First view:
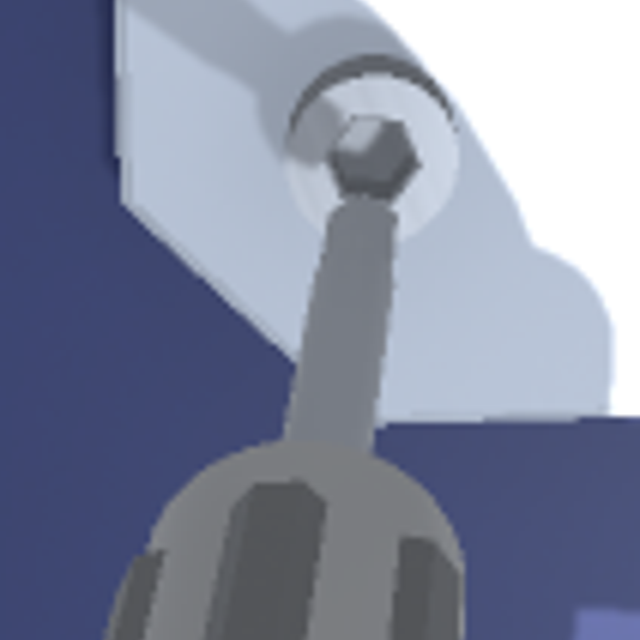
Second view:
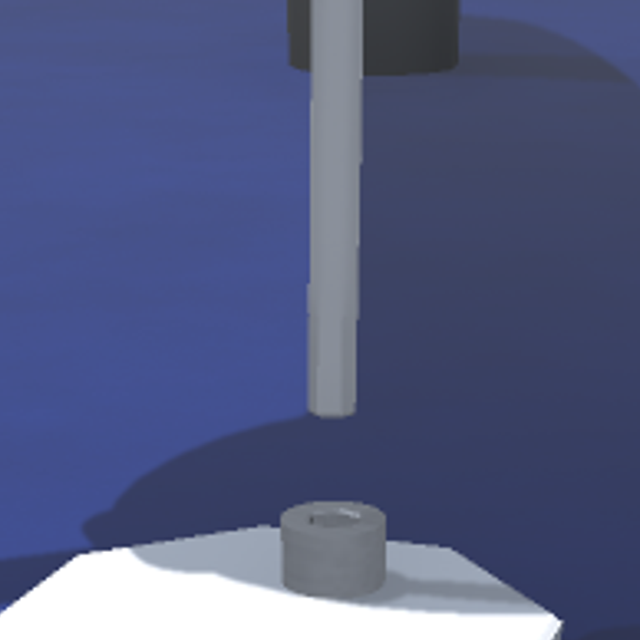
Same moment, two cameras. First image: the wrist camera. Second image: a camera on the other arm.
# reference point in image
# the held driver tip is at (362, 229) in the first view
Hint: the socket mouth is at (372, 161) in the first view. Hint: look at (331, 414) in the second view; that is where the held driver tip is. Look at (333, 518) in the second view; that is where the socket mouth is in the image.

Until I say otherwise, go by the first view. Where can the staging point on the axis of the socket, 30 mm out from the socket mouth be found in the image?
(380, 276)
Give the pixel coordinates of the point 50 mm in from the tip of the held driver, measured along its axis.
(307, 564)
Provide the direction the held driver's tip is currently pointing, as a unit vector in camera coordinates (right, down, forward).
[0.18, -0.54, 0.82]
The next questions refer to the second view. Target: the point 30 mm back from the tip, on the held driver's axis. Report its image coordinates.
(336, 100)
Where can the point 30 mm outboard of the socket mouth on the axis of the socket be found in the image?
(332, 222)
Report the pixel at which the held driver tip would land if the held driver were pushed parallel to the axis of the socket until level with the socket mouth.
(332, 511)
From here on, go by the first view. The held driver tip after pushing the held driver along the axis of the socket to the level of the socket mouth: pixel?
(360, 190)
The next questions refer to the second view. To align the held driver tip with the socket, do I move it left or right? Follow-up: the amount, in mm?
right, 0.1 mm
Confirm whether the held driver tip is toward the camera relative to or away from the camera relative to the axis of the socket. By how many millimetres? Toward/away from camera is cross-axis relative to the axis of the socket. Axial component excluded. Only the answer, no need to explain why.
away, 2.1 mm
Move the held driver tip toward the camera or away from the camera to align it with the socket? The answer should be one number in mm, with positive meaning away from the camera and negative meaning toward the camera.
-2.1
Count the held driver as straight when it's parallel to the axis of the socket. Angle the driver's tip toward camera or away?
away
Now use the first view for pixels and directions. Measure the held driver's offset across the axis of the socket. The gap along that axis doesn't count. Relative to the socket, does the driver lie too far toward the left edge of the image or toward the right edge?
It lies too far toward the left edge.
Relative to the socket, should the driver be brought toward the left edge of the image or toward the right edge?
It should be brought toward the right edge.
